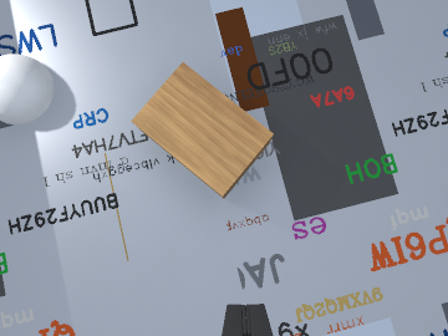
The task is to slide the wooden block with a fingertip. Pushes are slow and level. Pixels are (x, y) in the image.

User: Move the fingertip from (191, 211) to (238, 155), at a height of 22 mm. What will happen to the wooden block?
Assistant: It slides, and turns counterclockwise by about 40° (seen from above).
